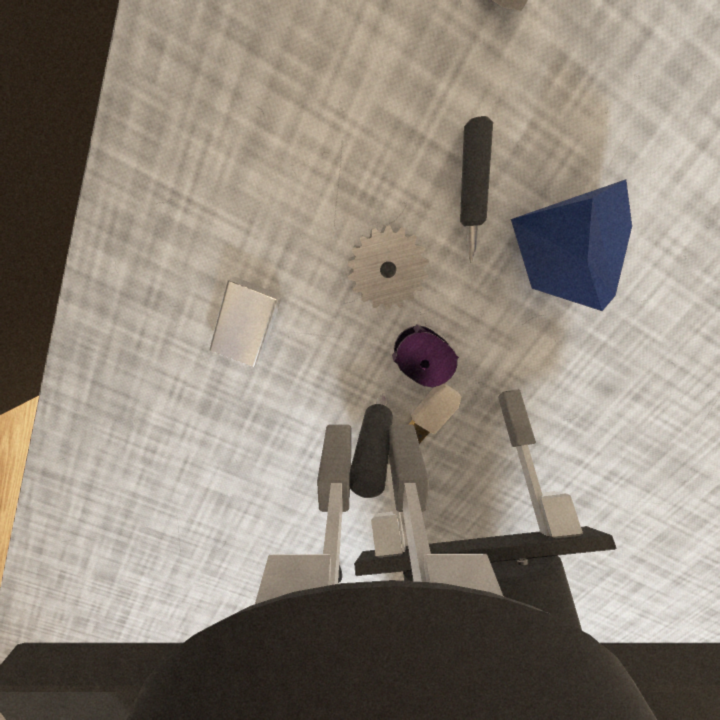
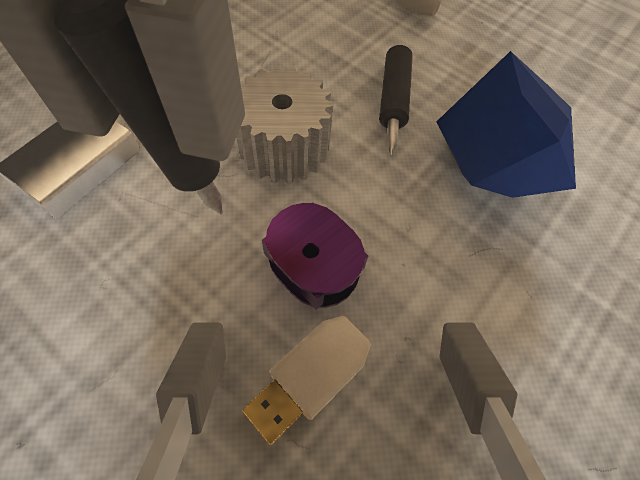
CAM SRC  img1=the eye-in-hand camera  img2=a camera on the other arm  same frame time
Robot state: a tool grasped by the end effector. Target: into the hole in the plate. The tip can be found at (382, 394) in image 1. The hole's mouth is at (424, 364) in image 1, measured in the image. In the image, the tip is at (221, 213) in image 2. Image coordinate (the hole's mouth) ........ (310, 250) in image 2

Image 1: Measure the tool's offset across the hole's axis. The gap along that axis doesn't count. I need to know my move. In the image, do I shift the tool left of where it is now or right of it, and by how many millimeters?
Right of it, 24.0 mm
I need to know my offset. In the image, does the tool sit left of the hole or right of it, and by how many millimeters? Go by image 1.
Left of it, 24.0 mm
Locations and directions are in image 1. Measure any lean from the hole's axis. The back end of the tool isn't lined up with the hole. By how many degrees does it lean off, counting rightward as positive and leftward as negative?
-9°
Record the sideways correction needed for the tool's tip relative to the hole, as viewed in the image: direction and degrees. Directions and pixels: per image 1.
Left, 9°
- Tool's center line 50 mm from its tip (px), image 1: (368, 468)
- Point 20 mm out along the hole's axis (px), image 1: (432, 380)
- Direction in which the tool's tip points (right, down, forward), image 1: [0.15, -0.39, 0.91]
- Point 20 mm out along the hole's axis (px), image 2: (312, 217)
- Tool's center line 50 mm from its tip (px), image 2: (119, 48)
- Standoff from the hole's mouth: 22.3 mm
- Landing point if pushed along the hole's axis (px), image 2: (232, 251)
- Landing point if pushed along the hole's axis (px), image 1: (380, 374)
